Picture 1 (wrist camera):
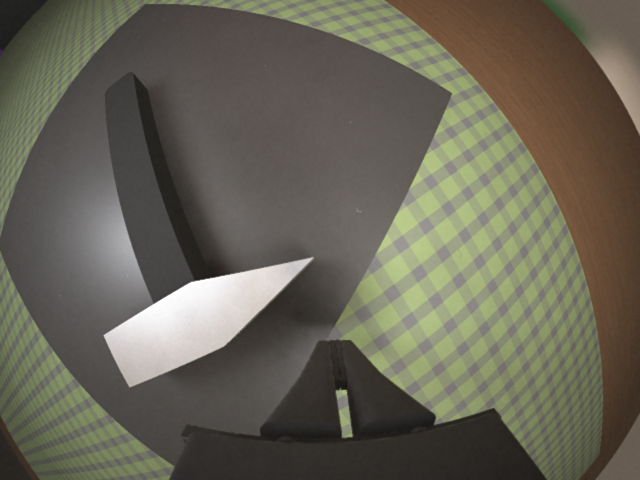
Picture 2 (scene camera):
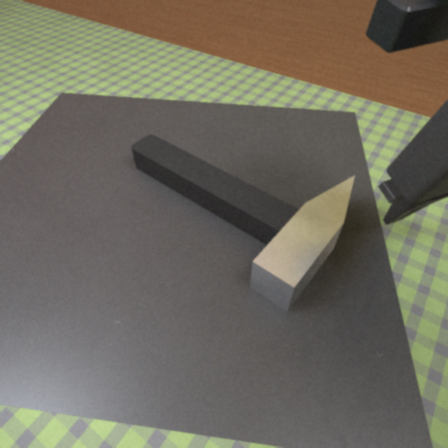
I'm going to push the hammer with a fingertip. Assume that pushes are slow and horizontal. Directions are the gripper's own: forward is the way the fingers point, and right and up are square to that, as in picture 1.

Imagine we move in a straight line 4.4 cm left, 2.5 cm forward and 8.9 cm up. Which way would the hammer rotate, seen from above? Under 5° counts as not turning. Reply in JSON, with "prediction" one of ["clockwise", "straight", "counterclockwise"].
{"prediction": "counterclockwise"}
